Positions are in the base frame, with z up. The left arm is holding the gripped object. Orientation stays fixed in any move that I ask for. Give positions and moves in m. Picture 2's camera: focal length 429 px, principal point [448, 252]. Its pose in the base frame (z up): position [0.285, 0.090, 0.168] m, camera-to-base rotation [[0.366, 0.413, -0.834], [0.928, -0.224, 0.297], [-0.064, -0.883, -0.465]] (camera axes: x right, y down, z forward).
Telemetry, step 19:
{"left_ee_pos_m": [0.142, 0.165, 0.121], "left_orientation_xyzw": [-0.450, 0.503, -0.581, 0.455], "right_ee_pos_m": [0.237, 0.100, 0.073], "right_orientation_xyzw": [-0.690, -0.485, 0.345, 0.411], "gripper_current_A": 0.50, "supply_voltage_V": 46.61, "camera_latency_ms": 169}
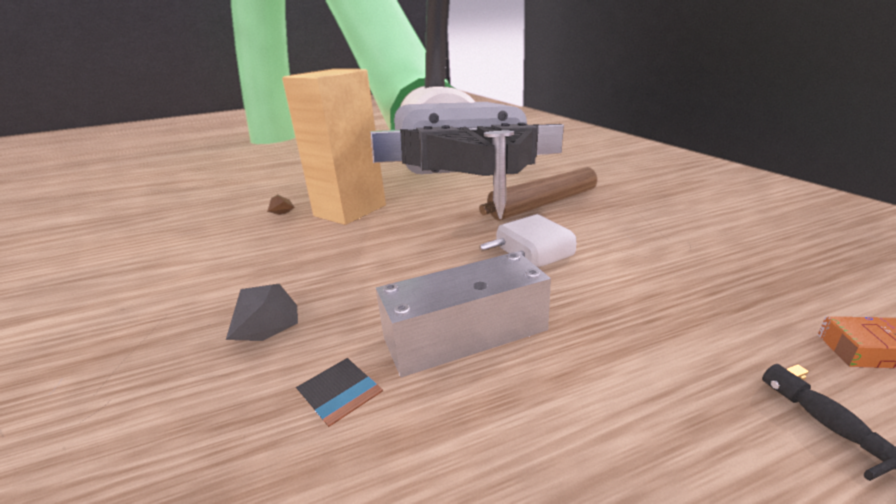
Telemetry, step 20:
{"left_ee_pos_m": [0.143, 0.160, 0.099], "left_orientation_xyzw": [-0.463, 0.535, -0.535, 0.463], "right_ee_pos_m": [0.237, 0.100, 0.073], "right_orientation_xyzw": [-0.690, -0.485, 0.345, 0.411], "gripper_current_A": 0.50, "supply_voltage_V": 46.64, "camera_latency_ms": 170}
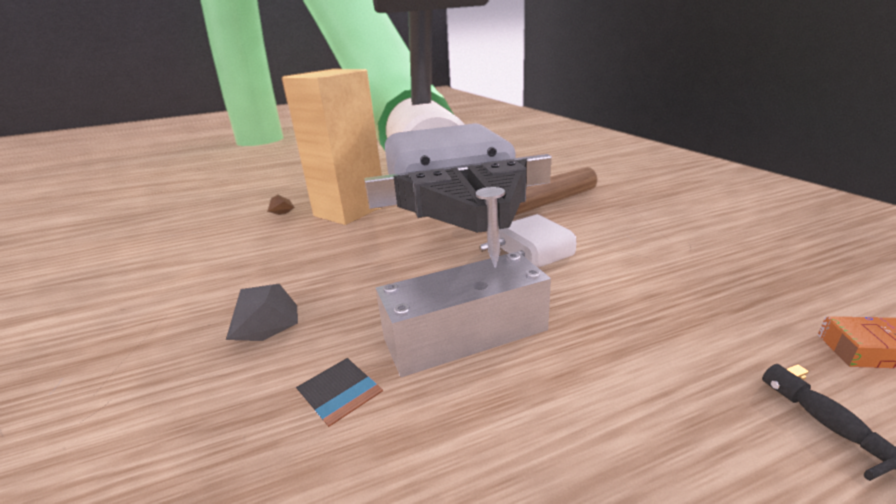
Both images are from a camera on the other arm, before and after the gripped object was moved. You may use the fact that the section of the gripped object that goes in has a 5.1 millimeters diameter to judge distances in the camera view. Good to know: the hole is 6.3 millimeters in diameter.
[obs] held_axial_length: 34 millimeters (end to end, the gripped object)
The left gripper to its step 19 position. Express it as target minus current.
[-0.001, 0.005, 0.022]

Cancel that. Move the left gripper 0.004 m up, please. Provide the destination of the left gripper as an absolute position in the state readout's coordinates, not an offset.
[0.143, 0.160, 0.103]

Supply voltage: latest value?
46.64 V
